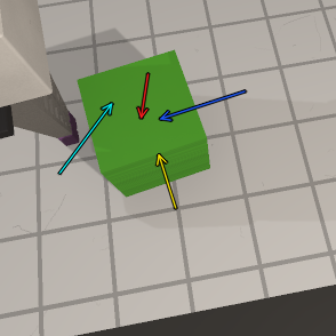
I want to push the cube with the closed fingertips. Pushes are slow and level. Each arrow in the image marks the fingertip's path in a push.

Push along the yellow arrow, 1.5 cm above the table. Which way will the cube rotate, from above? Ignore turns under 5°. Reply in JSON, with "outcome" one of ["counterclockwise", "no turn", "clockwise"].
{"outcome": "no turn"}
